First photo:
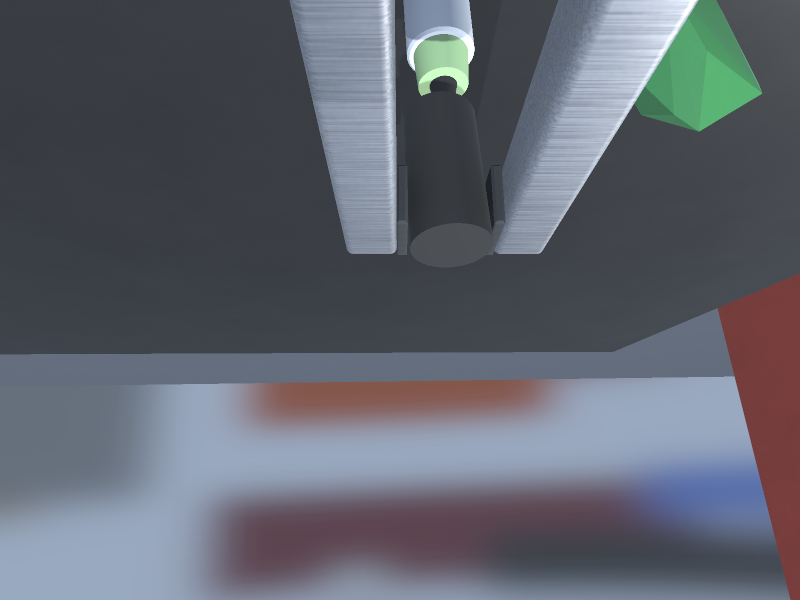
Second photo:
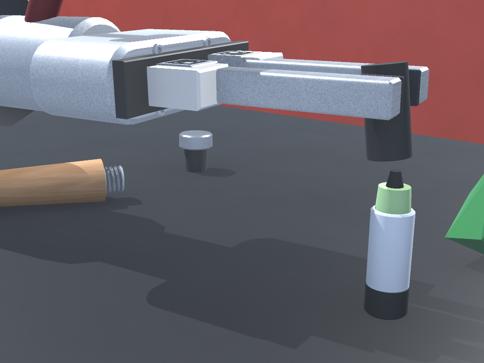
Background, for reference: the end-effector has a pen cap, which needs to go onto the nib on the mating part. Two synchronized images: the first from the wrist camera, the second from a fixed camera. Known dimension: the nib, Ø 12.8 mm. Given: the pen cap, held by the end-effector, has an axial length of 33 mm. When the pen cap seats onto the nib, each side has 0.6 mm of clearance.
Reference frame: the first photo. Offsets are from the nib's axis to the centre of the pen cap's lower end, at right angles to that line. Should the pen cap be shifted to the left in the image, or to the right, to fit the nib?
It should be shifted to the right.

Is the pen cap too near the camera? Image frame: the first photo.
Yes

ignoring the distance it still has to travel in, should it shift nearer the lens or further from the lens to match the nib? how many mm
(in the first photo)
further from the lens, 2 mm

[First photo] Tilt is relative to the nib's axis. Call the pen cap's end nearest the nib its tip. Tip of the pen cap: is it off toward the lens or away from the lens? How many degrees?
Away from the lens, 7°

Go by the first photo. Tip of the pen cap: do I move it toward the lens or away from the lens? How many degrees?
Toward the lens, 7°
